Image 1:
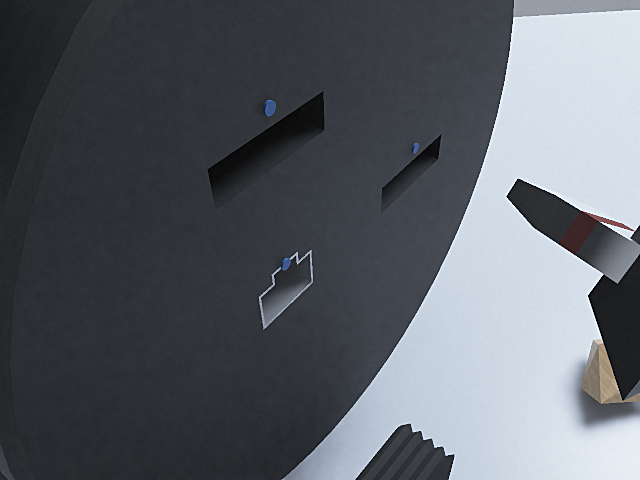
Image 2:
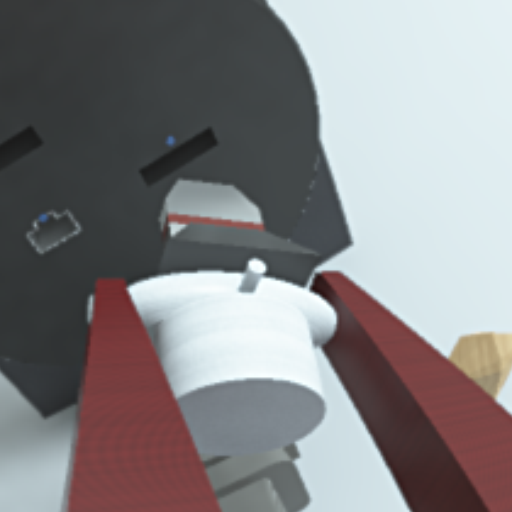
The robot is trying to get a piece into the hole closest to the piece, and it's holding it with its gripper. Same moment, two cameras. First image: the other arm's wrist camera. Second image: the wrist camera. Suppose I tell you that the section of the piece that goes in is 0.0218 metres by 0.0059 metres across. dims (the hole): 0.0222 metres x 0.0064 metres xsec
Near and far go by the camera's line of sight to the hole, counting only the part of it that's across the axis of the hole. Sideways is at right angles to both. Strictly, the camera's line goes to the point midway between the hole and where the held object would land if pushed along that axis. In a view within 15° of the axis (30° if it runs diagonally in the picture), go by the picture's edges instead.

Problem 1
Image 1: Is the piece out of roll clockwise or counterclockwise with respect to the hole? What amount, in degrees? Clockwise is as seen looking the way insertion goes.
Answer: clockwise, 36 degrees
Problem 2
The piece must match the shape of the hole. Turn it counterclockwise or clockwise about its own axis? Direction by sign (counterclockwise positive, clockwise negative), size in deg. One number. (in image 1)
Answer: 36
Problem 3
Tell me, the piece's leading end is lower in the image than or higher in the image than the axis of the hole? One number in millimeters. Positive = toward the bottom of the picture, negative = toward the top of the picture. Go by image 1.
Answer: -4.5
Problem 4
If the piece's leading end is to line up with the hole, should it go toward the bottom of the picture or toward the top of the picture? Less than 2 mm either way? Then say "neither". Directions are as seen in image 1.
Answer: down
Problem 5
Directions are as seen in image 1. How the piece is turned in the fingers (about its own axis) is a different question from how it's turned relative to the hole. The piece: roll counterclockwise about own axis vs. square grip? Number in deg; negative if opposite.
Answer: 1
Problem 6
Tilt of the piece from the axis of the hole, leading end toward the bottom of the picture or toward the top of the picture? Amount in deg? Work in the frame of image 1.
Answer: up, 10 degrees
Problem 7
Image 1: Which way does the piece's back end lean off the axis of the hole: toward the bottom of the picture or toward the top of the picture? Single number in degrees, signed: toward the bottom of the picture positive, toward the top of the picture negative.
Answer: 10
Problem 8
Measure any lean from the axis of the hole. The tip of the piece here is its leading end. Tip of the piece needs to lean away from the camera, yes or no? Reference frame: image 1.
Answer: No
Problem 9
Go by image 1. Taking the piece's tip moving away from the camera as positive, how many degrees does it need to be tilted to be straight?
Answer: -11°
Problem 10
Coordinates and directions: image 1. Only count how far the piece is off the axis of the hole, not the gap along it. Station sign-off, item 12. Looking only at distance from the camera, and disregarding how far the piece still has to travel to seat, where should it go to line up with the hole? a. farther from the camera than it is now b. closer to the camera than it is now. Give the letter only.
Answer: a
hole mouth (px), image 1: (412, 172)
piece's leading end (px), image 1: (527, 192)
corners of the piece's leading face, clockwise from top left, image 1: (517, 178), (547, 188), (536, 205), (506, 196)
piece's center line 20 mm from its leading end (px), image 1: (631, 257)
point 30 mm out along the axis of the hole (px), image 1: (557, 232)
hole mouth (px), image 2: (179, 157)
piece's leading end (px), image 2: (204, 188)
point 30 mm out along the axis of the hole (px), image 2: (224, 222)
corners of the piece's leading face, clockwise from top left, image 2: (178, 179), (233, 185), (228, 197), (175, 191)
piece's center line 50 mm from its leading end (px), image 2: (236, 368)
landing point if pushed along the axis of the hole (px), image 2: (170, 141)
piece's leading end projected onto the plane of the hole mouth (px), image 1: (414, 148)
